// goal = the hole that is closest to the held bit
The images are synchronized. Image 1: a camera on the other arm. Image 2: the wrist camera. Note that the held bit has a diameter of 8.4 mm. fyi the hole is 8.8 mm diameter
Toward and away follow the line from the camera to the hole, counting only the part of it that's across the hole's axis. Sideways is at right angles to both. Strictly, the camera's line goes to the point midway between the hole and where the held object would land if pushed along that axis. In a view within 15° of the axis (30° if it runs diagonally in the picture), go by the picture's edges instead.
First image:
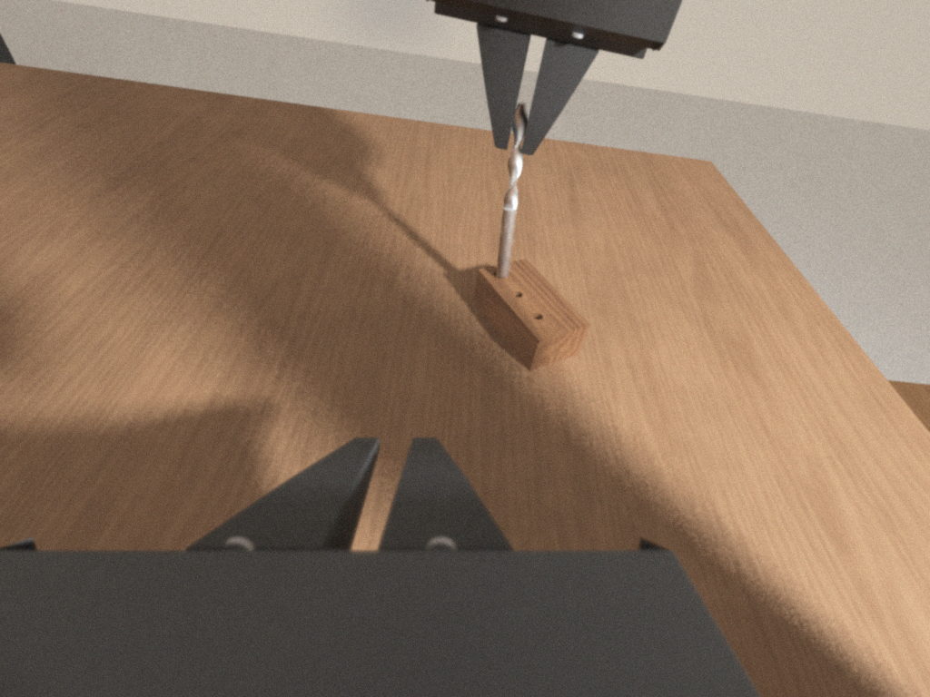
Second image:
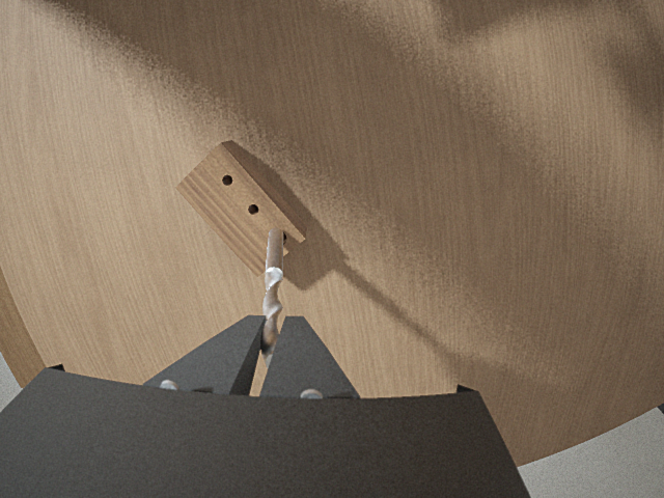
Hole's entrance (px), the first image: (500, 274)
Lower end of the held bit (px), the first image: (502, 275)
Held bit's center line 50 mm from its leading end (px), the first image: (511, 198)
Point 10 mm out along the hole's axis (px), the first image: (503, 261)
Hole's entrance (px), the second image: (279, 238)
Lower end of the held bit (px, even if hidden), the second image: (276, 233)
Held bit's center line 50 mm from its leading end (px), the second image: (273, 282)
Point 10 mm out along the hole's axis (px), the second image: (277, 244)
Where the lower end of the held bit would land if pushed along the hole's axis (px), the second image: (276, 232)
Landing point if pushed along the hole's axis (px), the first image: (501, 277)

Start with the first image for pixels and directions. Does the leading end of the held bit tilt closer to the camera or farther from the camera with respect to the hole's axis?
Closer

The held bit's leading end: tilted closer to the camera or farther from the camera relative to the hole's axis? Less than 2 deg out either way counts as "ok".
Closer

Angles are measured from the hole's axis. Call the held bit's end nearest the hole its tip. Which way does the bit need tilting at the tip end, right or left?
Left

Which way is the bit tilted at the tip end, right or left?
Right

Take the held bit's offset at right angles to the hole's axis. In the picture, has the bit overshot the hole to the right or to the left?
It has overshot to the right.

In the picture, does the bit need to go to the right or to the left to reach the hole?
It needs to go to the left.

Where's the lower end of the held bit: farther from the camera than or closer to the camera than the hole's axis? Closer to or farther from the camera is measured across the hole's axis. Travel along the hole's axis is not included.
Closer

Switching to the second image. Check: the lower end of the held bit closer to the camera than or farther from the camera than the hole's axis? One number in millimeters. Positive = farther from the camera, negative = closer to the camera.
-2.5
